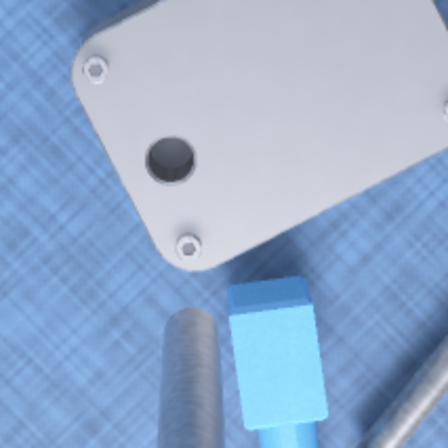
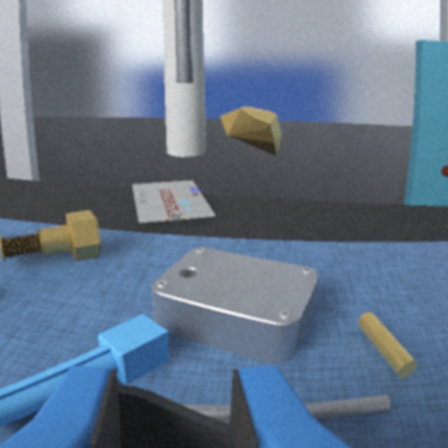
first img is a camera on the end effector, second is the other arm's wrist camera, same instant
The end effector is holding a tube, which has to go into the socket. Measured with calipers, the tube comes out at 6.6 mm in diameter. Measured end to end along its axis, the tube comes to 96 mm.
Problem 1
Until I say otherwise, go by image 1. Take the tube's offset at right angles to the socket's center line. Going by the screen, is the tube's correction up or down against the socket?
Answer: The correction is up on the screen.
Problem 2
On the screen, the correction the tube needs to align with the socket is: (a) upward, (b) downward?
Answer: (a) upward
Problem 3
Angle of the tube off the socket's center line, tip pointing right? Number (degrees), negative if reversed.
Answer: 0
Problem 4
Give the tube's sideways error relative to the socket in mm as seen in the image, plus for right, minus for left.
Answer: +3.6 mm
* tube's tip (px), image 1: (191, 335)
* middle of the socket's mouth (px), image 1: (170, 160)
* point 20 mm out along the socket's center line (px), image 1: (169, 187)
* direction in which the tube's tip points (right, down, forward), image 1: [0.00, -0.02, 1.00]
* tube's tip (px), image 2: (185, 82)
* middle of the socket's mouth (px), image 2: (188, 272)
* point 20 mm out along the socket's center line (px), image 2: (187, 231)
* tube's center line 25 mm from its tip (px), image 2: (183, 17)
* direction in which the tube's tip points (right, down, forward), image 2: [0.03, 0.97, 0.24]
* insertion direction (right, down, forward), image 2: [0.03, 0.97, 0.24]
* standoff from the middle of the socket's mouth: 82.6 mm
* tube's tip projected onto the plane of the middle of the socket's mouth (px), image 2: (189, 277)
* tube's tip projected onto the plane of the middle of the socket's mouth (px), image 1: (191, 172)
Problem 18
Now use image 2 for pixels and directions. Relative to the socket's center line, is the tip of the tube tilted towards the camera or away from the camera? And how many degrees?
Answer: 0 degrees
